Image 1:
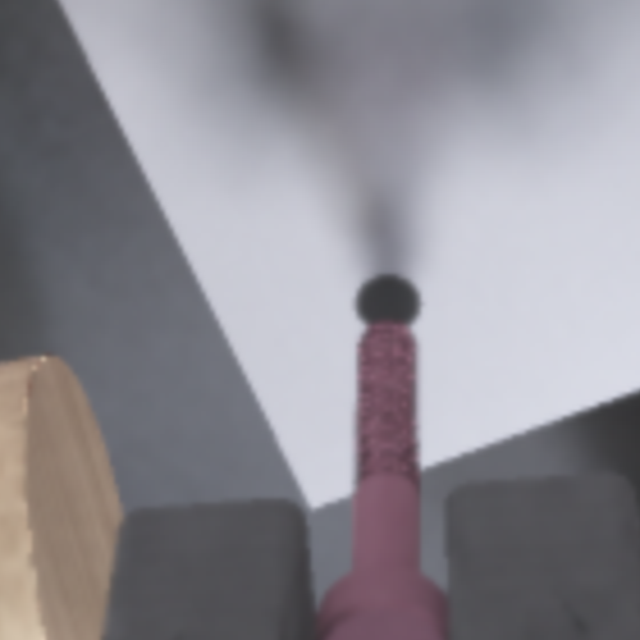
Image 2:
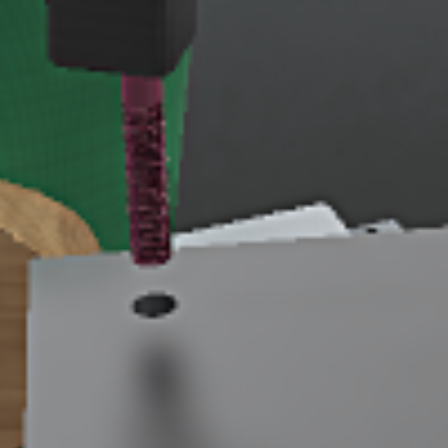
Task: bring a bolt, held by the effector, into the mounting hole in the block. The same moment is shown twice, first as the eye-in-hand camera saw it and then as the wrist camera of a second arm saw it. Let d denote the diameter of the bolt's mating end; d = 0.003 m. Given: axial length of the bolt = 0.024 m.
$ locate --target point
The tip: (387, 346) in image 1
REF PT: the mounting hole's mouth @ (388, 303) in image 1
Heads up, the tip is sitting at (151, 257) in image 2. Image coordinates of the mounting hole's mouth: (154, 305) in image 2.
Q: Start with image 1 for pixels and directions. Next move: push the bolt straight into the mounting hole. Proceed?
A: Yes. It's lined up and straight, so push it straight in.

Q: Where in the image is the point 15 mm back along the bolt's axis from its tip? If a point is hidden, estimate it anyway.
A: (386, 533)

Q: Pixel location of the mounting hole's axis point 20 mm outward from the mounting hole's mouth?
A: (386, 548)

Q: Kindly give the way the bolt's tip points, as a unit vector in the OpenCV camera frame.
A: [0.02, -0.29, 0.96]

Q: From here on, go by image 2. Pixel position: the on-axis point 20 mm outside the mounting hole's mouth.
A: (139, 53)

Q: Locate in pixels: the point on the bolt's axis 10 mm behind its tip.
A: (144, 131)

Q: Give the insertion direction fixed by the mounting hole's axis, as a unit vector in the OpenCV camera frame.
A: [0.03, 0.95, 0.31]

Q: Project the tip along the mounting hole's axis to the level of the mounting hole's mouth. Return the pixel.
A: (154, 305)

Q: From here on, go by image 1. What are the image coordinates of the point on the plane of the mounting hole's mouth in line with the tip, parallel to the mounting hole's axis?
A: (388, 303)
